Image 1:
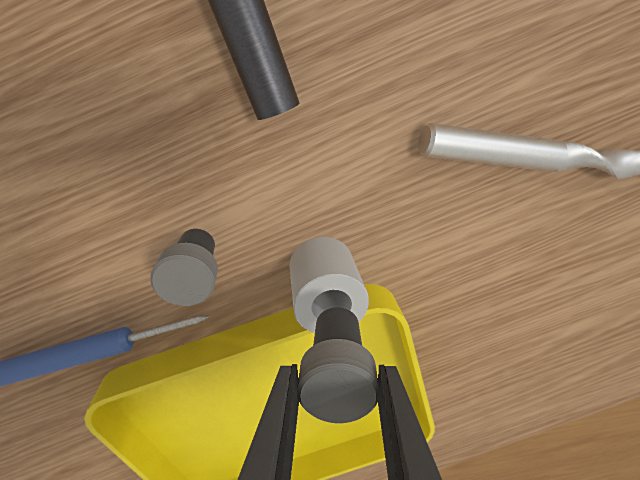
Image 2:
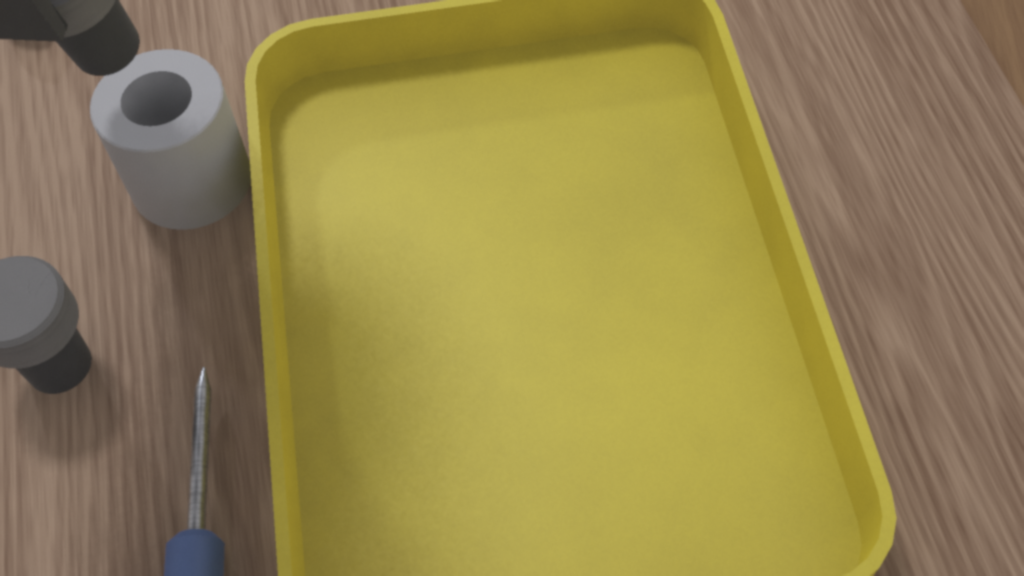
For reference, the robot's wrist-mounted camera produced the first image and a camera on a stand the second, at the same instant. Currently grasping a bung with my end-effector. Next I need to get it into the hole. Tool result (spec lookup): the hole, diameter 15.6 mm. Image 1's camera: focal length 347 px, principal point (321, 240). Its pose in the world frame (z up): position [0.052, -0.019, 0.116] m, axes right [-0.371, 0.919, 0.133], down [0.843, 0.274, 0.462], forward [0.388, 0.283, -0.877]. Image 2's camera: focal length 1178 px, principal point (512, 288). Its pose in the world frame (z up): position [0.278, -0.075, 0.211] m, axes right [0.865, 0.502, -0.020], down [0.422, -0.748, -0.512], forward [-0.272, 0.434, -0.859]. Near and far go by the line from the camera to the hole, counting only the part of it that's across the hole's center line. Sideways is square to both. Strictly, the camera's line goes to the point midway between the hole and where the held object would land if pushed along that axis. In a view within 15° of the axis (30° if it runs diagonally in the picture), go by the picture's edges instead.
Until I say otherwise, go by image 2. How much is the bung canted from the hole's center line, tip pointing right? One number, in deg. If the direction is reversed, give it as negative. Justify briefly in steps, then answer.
Tip at (106, 46)
10 mm back along its center line: (85, 18)
If it were straight, that would be at (90, 12)
The difference has a component of 6.9 px left
At about 5.17 px/mm, that's 6.9 / 5.17 = 1.3 mm
Its rear end leans asin(1.3 / 10) = 7° that way, so its tip points right
Answer: +7

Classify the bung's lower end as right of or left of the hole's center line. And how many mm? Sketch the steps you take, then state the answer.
Tip at (106, 46), hole at (156, 98)
Gap along the axis ≈ 16.7 mm
Pushed straight in, it lands at (130, 98)
Its miss has a component of 23.9 px left
Scale that way ≈ 4.69 px/mm
Offset = 23.9 / 4.69 = 5.1 mm
Answer: 5.1 mm left

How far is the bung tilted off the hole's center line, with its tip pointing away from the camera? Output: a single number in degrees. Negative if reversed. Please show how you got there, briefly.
Tip at (106, 46)
10 mm back along its center line: (85, 18)
If it were straight, that would be at (90, 12)
The difference has a component of 3.9 px towards the camera
At about 3.58 px/mm, that's 3.9 / 3.58 = 1.1 mm
Its rear end leans asin(1.1 / 10) = 6° that way, so its tip points away from the camera
Answer: +6
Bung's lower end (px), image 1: (337, 325)
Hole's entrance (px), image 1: (331, 306)
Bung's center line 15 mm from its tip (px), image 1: (337, 358)
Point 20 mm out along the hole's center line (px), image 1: (341, 344)
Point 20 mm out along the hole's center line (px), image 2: (128, 34)
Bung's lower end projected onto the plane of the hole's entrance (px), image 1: (329, 294)

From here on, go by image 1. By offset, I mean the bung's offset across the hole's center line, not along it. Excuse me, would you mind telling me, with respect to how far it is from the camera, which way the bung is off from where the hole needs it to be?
Too near the camera

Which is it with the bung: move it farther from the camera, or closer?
Move it farther from the camera, 5.6 mm.
